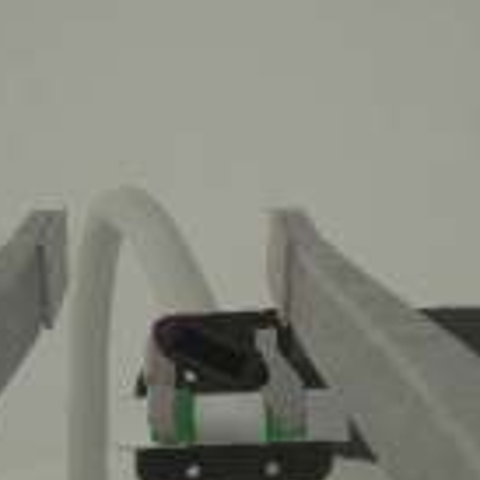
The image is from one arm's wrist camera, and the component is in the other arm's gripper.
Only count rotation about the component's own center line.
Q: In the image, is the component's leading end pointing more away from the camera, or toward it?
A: Toward
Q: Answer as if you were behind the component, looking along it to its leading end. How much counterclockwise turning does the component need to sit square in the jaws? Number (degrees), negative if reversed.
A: -28
